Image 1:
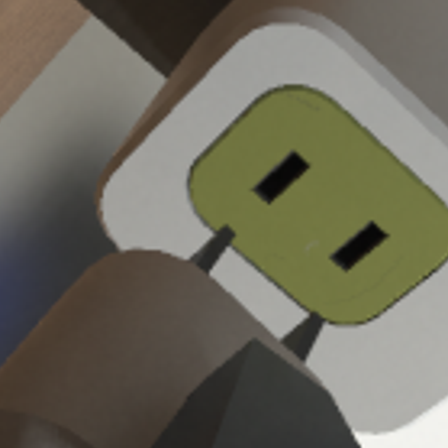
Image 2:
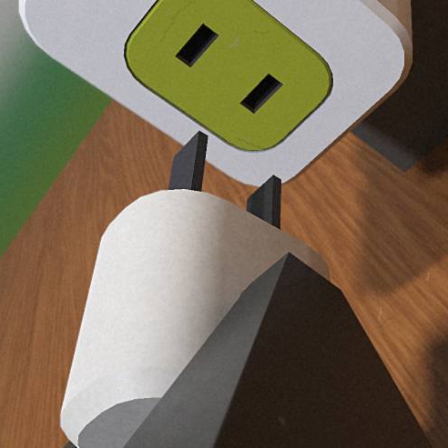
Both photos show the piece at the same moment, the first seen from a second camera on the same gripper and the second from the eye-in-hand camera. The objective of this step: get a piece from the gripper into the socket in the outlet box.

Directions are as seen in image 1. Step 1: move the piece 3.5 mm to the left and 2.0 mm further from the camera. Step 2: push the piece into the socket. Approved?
Not yet. That move goes the wrong way. Swing the piece's tail end 6° to the right and 3° further from the camera, pivoting on its tip. Shift the piece 3.5 mm to the right and 2.0 mm further from the camera. Then guide it straight in.
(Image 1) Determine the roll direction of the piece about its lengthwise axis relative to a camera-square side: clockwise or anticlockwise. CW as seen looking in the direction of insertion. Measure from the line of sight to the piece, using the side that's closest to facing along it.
Clockwise
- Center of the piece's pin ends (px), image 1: (257, 287)
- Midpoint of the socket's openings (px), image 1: (320, 212)
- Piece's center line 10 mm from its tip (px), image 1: (226, 338)
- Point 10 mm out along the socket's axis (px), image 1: (304, 257)
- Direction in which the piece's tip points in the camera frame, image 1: [0.22, -0.51, 0.83]
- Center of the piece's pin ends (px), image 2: (228, 166)
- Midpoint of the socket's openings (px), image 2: (229, 70)
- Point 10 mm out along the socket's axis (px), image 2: (219, 105)
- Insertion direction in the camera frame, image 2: [0.03, -0.68, 0.73]
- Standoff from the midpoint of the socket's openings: 21.2 mm
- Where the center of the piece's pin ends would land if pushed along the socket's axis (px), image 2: (248, 87)
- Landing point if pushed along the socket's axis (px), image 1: (297, 188)
